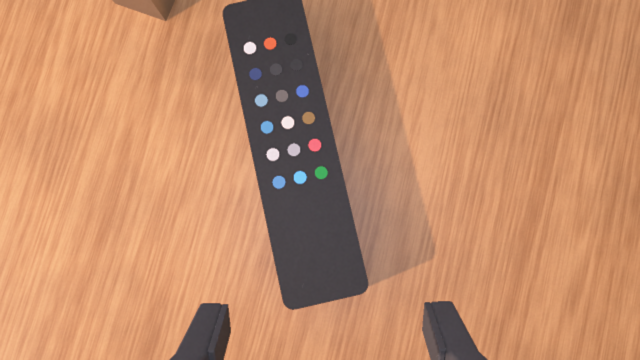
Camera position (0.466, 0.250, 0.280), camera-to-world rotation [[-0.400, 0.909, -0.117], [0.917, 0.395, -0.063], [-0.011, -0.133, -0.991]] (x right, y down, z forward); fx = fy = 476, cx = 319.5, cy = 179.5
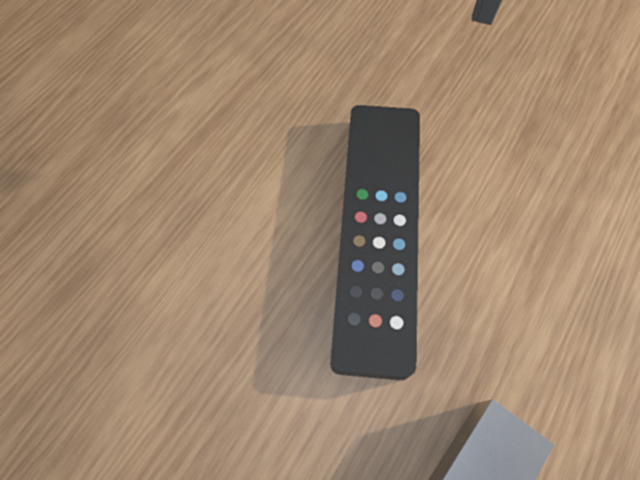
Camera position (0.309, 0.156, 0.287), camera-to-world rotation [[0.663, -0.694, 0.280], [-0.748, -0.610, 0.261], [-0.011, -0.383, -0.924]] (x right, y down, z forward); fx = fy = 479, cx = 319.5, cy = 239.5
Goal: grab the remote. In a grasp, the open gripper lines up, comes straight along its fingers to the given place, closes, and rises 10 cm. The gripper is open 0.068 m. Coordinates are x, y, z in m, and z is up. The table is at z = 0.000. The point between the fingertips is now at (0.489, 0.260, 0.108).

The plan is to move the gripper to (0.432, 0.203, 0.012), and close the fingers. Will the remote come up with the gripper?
No
